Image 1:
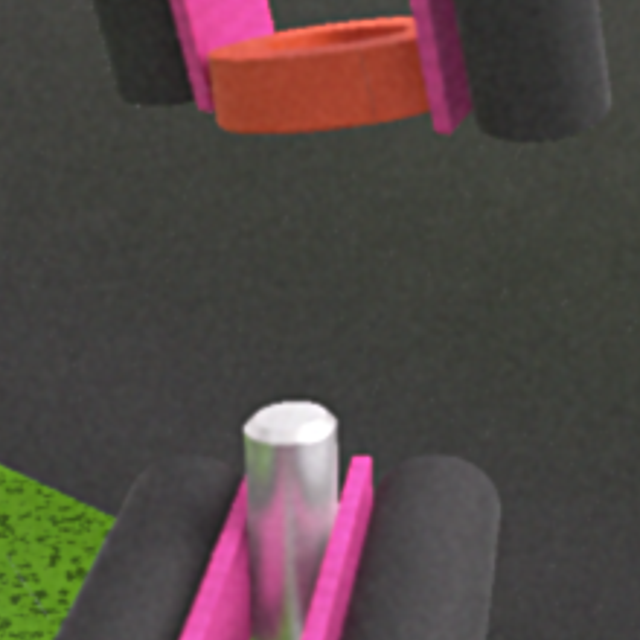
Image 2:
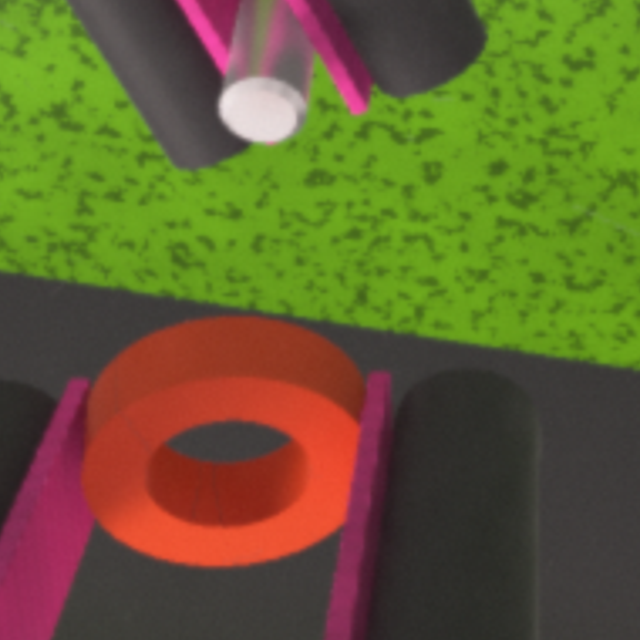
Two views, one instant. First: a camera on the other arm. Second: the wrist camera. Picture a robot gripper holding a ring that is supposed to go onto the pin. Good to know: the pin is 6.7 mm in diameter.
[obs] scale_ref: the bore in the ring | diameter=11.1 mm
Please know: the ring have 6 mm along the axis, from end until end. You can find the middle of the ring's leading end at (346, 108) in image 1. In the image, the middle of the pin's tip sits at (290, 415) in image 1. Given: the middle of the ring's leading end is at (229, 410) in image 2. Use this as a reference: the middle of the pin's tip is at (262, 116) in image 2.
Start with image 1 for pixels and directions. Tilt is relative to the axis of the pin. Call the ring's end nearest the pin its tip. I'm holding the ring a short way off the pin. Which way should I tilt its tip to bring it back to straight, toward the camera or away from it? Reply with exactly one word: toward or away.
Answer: away

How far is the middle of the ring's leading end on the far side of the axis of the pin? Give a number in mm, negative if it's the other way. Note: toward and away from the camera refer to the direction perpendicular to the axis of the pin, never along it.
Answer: 6
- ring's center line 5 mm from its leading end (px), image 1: (338, 43)
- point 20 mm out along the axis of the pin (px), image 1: (282, 151)
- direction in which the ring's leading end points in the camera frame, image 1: [0.11, 0.99, 0.10]
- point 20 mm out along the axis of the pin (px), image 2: (228, 314)
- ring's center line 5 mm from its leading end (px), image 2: (228, 468)
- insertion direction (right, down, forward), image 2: [-0.02, -0.58, 0.82]
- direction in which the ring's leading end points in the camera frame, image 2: [-0.13, -0.57, 0.81]
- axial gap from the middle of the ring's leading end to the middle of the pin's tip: 22 mm
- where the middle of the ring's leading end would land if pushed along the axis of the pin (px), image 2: (265, 190)
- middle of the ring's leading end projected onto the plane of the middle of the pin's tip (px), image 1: (352, 380)
